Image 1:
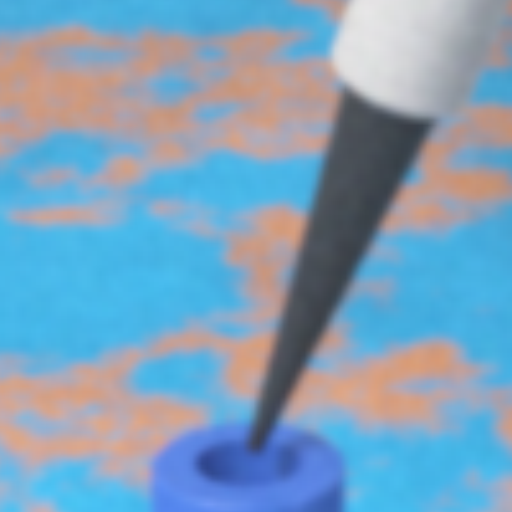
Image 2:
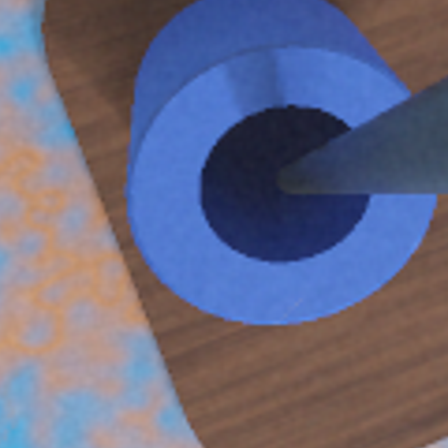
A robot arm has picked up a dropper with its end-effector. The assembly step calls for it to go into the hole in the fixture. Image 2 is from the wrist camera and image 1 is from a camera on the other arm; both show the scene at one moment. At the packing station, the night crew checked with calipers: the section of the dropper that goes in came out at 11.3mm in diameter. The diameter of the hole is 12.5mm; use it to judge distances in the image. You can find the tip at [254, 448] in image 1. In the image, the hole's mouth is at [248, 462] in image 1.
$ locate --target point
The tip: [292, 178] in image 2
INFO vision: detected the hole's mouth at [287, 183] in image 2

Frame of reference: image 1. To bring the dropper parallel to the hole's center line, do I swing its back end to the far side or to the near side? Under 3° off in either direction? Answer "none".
far side

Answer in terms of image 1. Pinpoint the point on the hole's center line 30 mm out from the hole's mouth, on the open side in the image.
[245, 221]

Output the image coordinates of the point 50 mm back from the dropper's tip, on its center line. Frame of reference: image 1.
[396, 86]

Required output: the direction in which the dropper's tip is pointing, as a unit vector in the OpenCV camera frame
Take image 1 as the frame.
[-0.26, 0.79, 0.56]

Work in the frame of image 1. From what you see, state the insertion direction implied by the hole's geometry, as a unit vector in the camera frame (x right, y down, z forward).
[0.04, 0.91, 0.41]

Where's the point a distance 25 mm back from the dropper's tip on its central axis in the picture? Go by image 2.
[418, 146]

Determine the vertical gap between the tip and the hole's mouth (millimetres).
1.8 mm

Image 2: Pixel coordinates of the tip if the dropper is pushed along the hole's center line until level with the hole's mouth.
[291, 175]

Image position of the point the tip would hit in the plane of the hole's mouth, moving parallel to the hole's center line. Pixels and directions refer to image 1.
[254, 462]

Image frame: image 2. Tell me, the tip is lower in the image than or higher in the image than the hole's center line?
higher
